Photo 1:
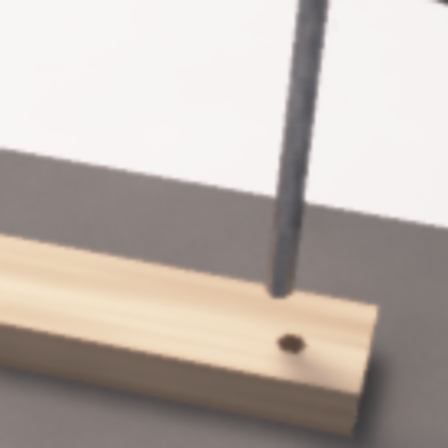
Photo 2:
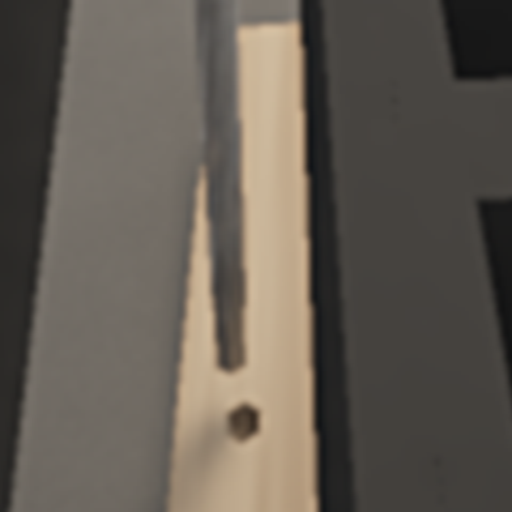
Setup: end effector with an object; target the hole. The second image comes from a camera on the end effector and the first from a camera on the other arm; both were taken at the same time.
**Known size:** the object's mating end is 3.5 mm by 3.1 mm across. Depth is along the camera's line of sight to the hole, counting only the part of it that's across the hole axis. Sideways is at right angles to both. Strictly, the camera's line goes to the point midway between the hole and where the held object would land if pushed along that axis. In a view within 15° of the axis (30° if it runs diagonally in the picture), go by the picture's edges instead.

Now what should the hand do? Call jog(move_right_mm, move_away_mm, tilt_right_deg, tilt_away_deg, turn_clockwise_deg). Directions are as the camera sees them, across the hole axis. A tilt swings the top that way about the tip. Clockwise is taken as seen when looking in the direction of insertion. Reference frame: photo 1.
jog(2.5, 0.0, 0, -8, 3)
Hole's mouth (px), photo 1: (291, 343)
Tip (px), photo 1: (278, 293)
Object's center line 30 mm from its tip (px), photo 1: (305, 67)
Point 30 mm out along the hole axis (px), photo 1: (319, 144)
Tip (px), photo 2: (231, 358)
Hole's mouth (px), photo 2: (243, 422)
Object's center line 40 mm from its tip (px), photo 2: (220, 104)
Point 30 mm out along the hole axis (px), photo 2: (191, 259)
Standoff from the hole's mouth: 8 mm
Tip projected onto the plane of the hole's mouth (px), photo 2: (243, 397)
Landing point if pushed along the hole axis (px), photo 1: (272, 340)
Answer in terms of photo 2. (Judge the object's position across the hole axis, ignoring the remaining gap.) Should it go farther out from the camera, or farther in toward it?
Farther in toward the camera, 2 mm.
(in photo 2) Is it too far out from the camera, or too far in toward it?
Too far out from the camera, 2 mm.
